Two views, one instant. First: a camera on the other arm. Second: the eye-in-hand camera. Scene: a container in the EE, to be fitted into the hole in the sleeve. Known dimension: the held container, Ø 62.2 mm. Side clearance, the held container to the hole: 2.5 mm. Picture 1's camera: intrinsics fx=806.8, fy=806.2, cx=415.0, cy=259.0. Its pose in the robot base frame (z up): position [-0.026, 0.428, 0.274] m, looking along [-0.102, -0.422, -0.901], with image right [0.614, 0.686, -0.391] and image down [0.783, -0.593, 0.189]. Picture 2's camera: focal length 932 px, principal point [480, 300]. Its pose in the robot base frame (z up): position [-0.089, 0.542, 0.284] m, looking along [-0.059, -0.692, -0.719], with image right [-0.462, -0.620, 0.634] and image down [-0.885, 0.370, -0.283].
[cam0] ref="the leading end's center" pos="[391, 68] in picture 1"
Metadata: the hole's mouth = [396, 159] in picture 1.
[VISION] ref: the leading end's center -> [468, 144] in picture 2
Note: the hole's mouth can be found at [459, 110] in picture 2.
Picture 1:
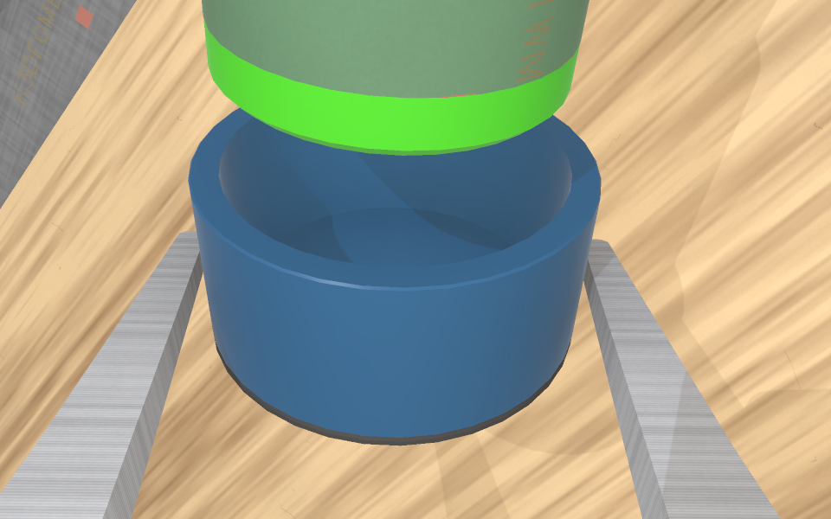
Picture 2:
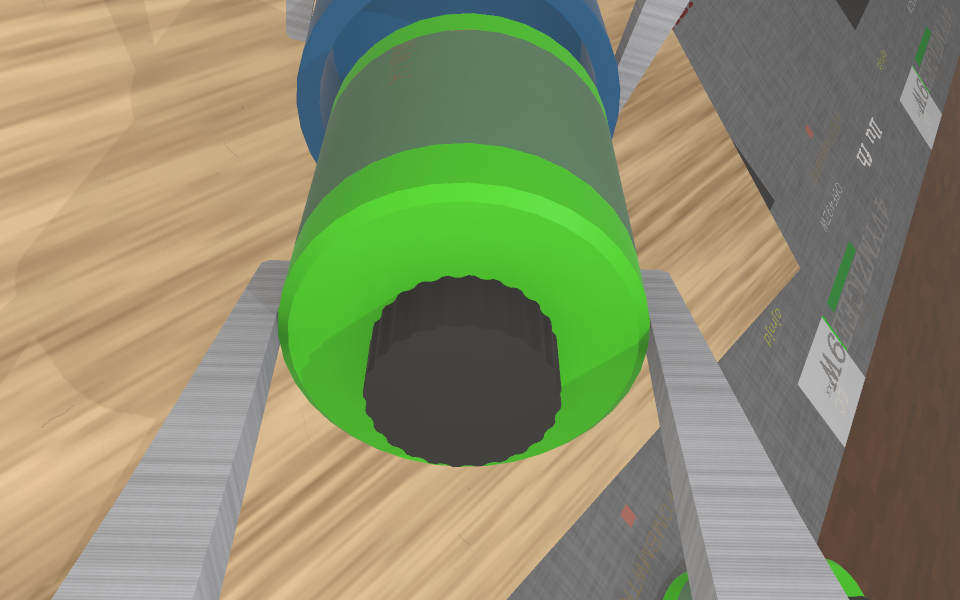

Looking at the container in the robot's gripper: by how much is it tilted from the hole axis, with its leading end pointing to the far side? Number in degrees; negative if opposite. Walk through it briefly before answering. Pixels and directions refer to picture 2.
If it were straight, the container would be seen about 30° from end-on
It's seen about 29° from end-on
Its back end leans 30 - 29 = 1° to the near side, so its leading end points to the far side
So: 1

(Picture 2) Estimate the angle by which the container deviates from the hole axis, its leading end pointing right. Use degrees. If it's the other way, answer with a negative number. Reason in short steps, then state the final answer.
Leading end at [468, 144]
50 mm back along its center line: [465, 279]
If it were straight, that would be at [474, 284]
The difference has a component of 9.0 px left
At about 5.46 px/mm, that's 9.0 / 5.46 = 1.6 mm
Its back end leans asin(1.6 / 50) = 2° that way, so its leading end points right
So: 2

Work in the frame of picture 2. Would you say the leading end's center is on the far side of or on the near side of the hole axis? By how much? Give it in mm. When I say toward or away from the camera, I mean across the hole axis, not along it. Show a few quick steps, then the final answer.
Picture 2: leading end at [468, 144], hole at [459, 110]
Picture 1: leading end at [391, 68], hole at [396, 159]
Let g be the gap along the axis, d the offset away from picture 2's camera, and s the offset to the right in picture 2
s ≈ 1.9 mm
In picture 2 it looks 7.6 mm out along the axis: 0.48 g + 0.88 d - 0.01 s = 7.6
In picture 1 it looks 15.8 mm out along the axis: 0.86 g + 0.49 d - 0.15 s = 15.8
Solving: g = 20.0 mm, d = -2.2 mm
So: 2.2 mm to the near side

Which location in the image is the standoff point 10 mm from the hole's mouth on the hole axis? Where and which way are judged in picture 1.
[397, 112]

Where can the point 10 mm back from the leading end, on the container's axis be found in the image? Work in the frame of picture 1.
[394, 12]

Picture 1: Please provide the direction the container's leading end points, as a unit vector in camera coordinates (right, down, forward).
[-0.07, 0.78, 0.62]

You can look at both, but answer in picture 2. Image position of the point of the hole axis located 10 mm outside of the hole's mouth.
[459, 130]

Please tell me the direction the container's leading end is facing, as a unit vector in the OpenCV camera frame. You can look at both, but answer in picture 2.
[0.00, -0.62, 0.78]

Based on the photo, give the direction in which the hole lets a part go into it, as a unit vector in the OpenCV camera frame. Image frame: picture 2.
[-0.03, -0.64, 0.77]

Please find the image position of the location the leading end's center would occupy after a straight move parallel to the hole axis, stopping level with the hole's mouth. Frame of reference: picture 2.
[466, 102]

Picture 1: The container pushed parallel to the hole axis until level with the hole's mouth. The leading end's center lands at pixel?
[390, 165]

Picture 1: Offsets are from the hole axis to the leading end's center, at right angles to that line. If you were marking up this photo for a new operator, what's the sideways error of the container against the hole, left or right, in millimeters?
Left, 1.2 mm

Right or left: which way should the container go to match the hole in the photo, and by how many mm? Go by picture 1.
Right, 1.2 mm
